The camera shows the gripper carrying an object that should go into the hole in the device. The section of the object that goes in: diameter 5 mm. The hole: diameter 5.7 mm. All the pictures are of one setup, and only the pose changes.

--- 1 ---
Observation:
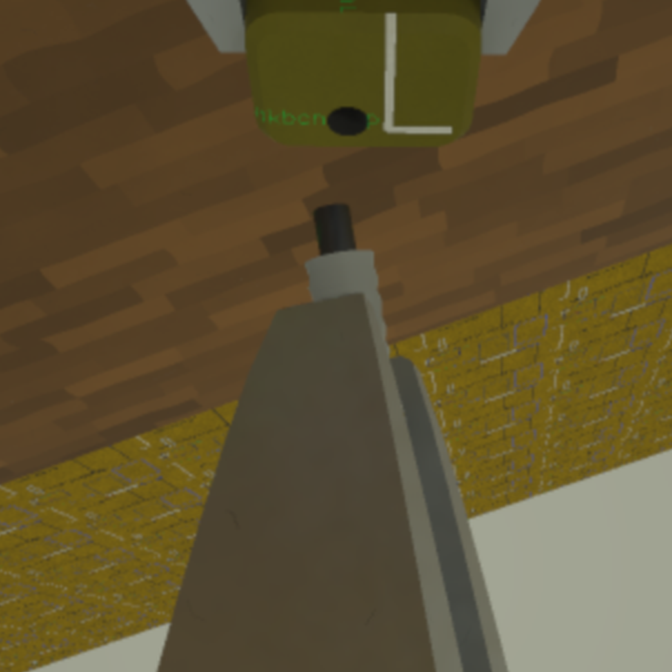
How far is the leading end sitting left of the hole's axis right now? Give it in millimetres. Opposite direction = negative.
+2.2
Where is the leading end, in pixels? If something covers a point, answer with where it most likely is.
[330, 208]
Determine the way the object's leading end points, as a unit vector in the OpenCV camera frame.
[-0.16, -0.98, -0.12]

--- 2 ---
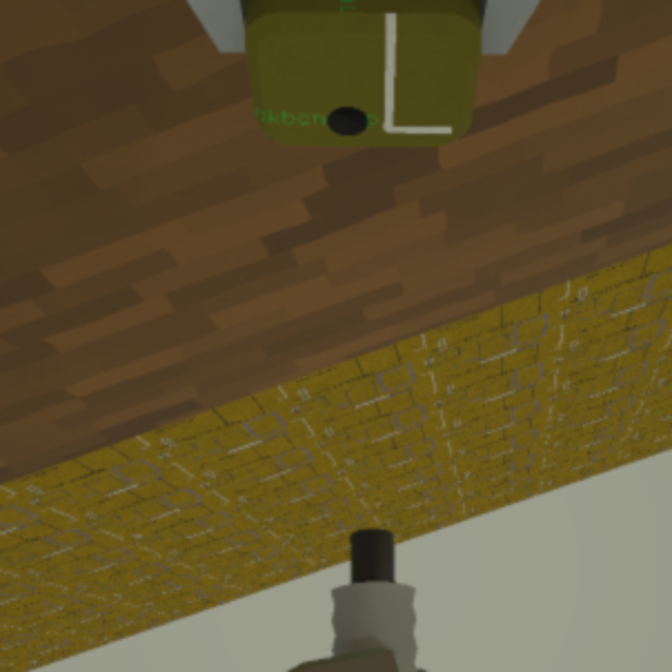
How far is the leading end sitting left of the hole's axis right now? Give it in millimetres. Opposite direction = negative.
-2.8
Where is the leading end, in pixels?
[371, 534]
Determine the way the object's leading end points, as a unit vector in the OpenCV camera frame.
[-0.03, -0.97, 0.23]

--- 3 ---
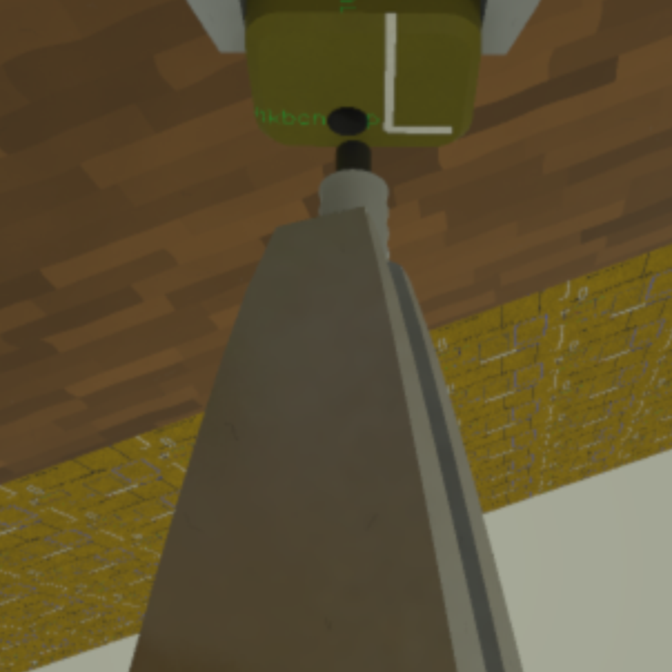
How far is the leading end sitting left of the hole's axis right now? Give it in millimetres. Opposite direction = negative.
-0.8
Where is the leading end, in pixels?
[353, 151]
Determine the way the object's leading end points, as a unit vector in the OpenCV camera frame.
[-0.01, -0.96, 0.29]

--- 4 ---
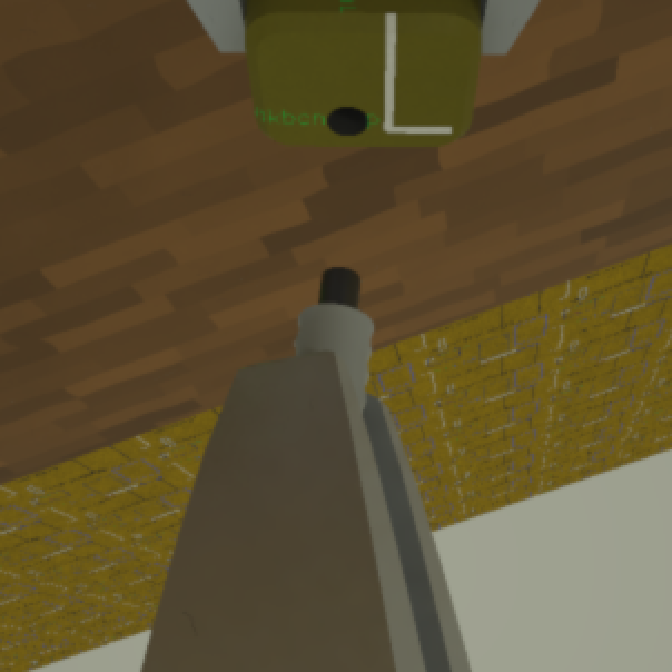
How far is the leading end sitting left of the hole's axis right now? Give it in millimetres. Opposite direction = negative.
+0.8
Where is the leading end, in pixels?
[341, 277]
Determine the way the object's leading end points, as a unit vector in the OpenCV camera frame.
[0.09, -0.96, 0.28]

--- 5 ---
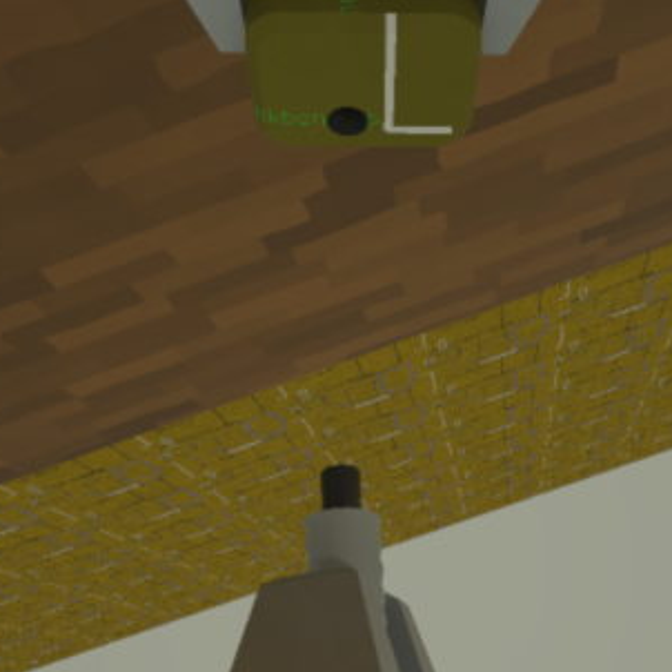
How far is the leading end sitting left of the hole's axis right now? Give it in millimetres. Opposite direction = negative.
+0.9
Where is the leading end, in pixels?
[340, 471]
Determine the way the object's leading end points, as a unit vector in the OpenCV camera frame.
[-0.06, -0.95, 0.29]

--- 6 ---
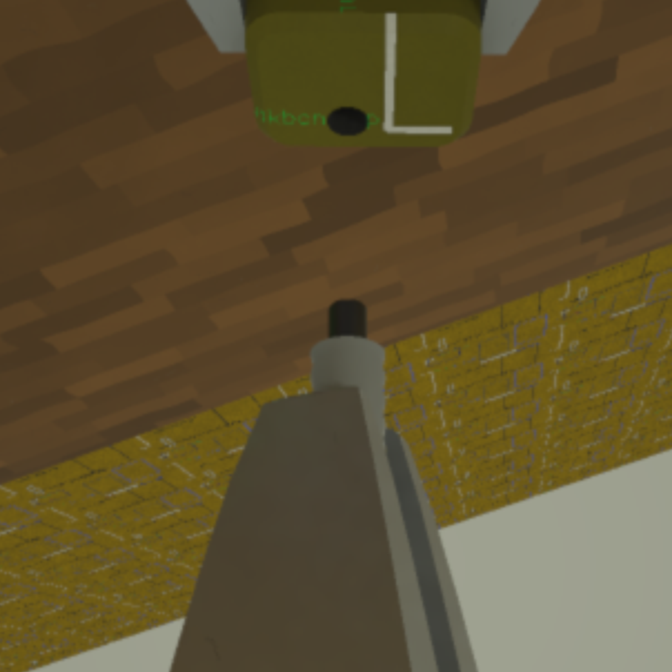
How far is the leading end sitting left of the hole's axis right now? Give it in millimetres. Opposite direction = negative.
0.0
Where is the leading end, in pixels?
[347, 308]
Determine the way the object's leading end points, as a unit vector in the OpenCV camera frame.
[-0.01, -0.96, 0.29]

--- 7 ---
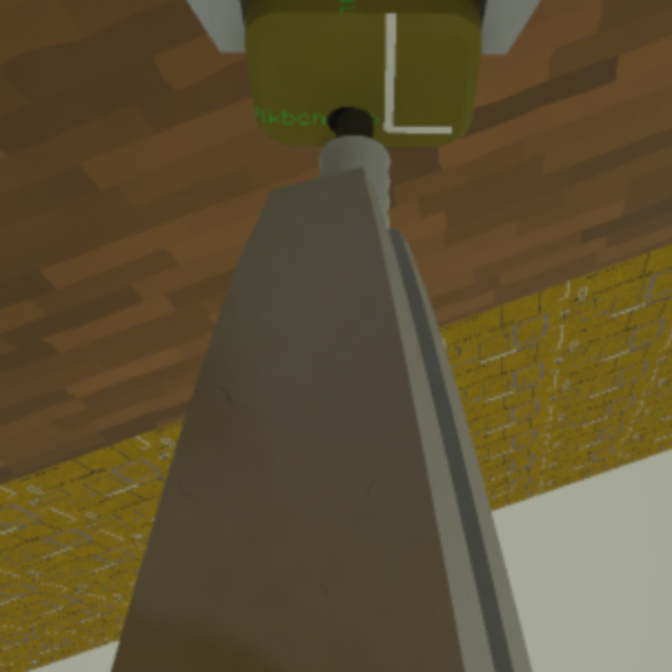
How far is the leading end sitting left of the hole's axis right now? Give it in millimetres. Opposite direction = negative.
-1.0
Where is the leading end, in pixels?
[355, 121]
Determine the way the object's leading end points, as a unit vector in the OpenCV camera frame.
[0.00, -0.95, 0.32]
